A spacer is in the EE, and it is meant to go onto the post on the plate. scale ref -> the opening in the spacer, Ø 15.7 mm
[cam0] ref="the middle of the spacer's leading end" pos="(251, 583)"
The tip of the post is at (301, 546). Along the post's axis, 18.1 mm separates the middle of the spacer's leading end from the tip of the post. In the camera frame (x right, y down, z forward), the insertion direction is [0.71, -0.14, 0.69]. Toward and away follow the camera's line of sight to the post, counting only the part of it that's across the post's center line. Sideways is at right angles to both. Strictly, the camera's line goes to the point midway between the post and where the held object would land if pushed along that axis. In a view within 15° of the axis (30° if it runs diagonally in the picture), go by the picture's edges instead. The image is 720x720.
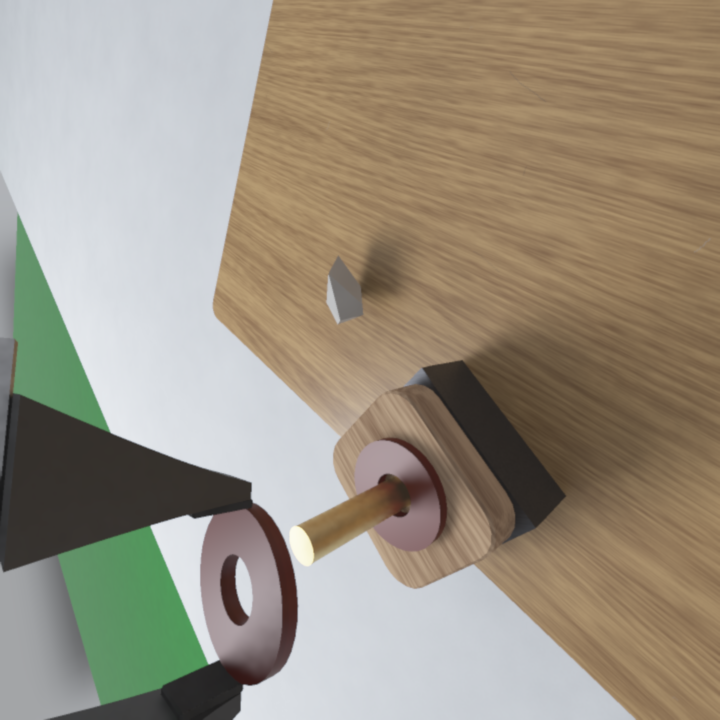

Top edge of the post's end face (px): (293, 527)
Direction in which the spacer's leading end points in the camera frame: [0.71, 0.08, 0.70]
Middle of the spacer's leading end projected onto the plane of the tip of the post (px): (309, 550)
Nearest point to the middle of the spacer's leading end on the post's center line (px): (243, 577)
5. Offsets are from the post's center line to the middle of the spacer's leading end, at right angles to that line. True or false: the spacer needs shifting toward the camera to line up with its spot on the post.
False
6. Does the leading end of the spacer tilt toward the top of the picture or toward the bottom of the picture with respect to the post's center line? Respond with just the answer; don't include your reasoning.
Down
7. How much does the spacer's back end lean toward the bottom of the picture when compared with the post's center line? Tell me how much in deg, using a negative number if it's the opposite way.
-9.9
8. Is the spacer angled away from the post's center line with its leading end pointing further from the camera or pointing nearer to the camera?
Further
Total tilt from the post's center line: 12.3°
